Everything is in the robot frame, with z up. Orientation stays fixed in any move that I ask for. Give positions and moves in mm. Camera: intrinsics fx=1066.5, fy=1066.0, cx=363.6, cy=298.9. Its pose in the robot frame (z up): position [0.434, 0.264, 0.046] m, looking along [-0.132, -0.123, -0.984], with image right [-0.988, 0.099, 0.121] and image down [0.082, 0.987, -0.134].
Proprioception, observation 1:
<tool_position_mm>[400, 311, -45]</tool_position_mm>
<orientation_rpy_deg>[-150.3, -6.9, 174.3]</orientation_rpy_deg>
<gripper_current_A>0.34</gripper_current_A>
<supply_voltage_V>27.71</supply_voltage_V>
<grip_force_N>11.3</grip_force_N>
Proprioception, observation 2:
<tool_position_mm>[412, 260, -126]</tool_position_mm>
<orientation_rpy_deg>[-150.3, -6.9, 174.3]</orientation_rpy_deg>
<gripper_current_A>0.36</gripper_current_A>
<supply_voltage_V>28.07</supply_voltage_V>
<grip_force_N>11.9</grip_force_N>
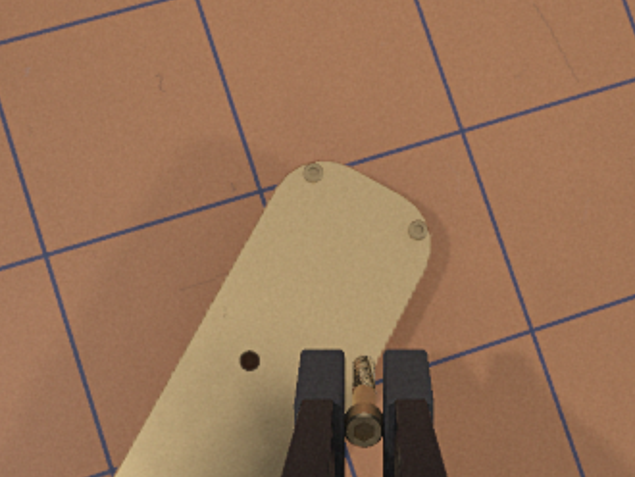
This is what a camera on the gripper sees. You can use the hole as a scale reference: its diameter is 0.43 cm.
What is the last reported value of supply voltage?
28.07 V

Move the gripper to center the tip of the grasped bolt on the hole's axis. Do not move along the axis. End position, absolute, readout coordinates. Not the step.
[431, 255, -126]

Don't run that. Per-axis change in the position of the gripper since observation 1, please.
[12, -51, -81]

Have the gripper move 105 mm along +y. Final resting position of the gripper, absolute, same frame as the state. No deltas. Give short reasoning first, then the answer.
Now at [412, 260, -126]
Move by [0, 105, 0]
x: 412 + 0 = 412
y: 260 + 105 = 365
z: -126 + 0 = -126
=> [412, 365, -126]
